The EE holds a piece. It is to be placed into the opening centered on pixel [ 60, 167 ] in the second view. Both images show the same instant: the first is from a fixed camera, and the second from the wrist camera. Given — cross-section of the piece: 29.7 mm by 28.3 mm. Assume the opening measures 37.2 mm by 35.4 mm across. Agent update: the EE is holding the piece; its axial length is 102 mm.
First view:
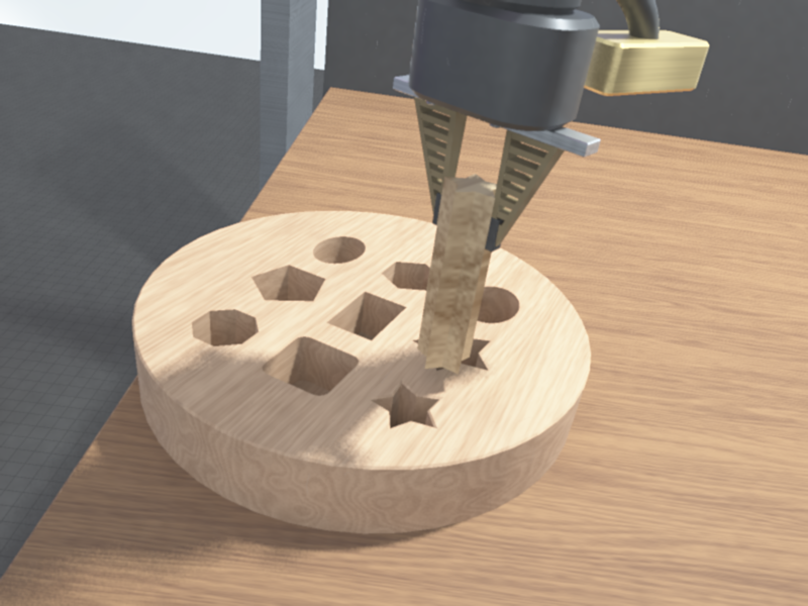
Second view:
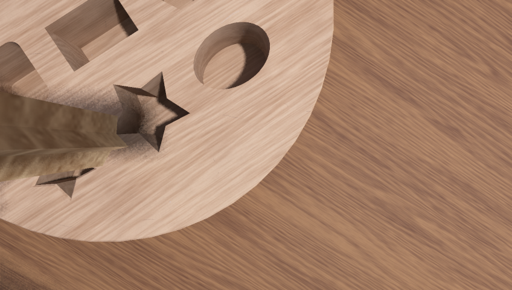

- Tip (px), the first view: (442, 357)
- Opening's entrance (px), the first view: (407, 405)
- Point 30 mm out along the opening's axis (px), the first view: (414, 360)
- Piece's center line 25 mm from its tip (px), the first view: (449, 320)
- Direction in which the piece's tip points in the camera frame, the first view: [-0.13, 0.84, 0.52]
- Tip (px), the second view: (101, 138)
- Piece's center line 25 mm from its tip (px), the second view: (70, 137)
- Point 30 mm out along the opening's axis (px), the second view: (15, 173)
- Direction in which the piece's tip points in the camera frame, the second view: [-0.03, -0.01, 1.00]
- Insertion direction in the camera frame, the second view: [-0.03, -0.01, 1.00]
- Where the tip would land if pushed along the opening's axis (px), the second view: (112, 138)
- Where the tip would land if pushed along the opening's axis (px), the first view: (439, 373)
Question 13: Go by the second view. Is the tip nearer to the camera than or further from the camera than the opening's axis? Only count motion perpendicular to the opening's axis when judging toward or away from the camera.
Nearer
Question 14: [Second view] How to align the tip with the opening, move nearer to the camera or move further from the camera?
Further
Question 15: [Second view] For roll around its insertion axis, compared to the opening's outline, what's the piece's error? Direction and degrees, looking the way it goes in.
Clockwise 15°
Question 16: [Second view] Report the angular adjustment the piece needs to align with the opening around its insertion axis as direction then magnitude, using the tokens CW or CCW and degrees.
CCW 15
